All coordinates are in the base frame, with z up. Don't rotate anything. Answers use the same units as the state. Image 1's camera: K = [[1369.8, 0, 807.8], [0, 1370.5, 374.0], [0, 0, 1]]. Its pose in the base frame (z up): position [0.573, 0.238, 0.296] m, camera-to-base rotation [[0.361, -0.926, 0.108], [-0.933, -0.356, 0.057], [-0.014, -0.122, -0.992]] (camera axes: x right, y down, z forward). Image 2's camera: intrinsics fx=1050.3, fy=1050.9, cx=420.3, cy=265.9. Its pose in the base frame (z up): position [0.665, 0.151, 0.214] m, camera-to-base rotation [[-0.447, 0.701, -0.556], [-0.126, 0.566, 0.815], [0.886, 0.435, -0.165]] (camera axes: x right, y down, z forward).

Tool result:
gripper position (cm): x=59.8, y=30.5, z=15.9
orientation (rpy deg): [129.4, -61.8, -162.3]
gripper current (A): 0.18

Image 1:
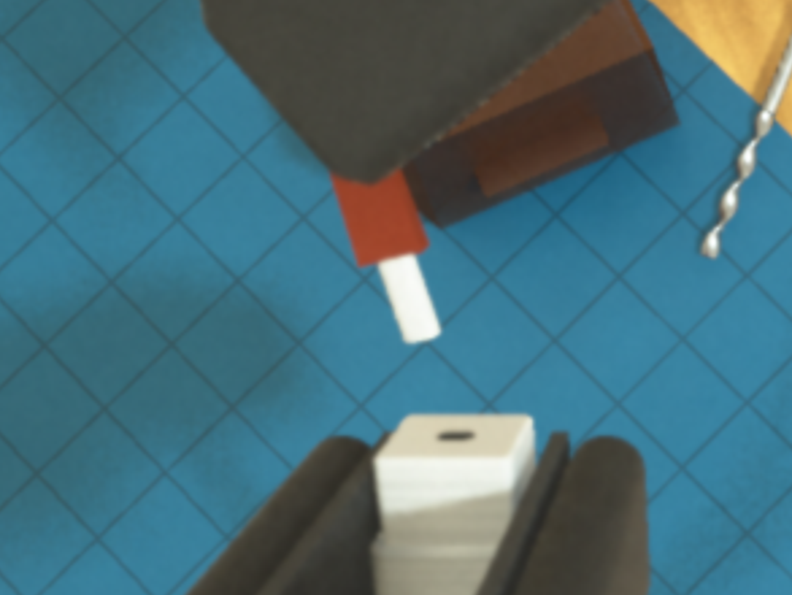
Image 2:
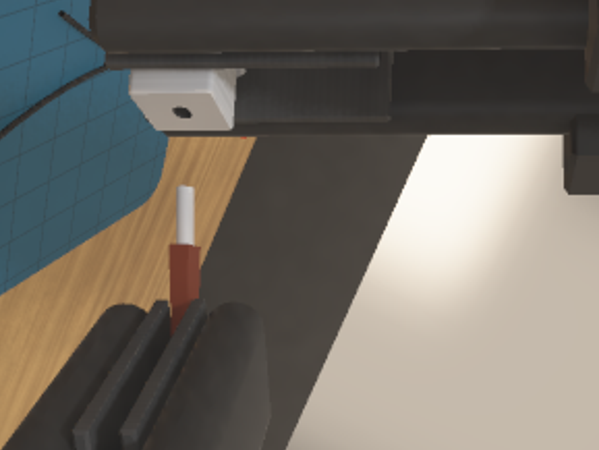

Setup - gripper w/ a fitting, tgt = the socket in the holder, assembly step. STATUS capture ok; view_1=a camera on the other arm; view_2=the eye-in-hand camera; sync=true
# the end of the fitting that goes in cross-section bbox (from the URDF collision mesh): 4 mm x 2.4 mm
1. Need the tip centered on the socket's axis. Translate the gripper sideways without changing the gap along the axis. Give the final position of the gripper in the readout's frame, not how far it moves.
x=59.9, y=30.3, z=15.8
